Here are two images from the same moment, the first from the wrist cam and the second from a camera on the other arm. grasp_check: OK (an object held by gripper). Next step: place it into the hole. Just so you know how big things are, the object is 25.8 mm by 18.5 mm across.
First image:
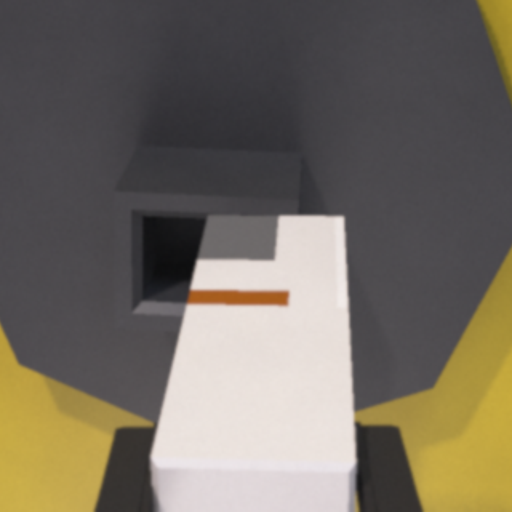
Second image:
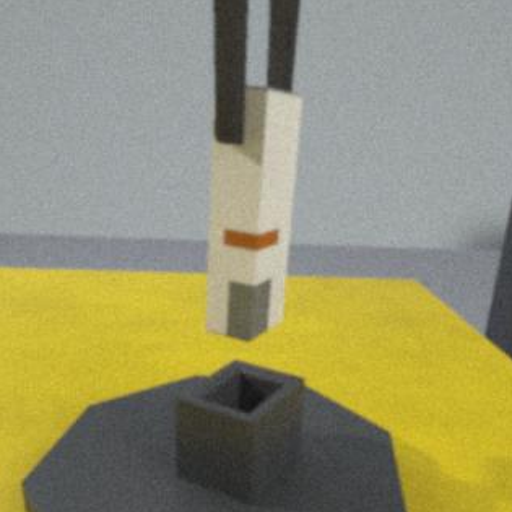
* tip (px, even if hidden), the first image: (276, 258)
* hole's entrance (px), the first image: (204, 265)
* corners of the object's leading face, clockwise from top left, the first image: (213, 217), (338, 219), (338, 298), (215, 296)
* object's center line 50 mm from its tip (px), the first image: (264, 393)
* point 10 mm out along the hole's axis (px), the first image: (199, 284)
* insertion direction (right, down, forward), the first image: [0.08, -0.28, 0.96]
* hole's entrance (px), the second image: (243, 387)
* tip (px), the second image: (244, 327)
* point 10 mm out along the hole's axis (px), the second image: (244, 361)
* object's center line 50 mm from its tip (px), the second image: (253, 192)
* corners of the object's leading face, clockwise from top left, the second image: (208, 331), (241, 314), (278, 323), (249, 342)
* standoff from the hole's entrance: 16 mm
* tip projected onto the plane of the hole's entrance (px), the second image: (243, 366)
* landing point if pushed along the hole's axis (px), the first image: (279, 228)
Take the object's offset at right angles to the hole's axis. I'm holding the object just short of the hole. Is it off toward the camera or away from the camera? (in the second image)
It's off away from the camera.
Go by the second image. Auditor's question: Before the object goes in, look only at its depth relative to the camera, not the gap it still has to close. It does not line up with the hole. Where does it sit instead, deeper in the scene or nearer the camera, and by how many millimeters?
Deeper in the scene, 18 mm
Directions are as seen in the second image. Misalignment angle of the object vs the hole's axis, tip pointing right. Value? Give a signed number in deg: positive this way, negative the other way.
-1.9
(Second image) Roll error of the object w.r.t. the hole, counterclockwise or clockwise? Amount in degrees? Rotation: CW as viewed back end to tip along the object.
counterclockwise, 2.2 degrees
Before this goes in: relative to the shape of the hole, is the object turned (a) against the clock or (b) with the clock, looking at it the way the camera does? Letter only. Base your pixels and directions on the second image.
a
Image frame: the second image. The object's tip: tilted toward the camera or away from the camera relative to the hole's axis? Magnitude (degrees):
away, 0.6 degrees
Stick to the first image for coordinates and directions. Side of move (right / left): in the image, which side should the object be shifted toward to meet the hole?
Left
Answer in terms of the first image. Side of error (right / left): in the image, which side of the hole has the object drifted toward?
Right
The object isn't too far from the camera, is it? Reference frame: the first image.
No, it isn't.
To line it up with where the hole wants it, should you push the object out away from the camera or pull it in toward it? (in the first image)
Push out
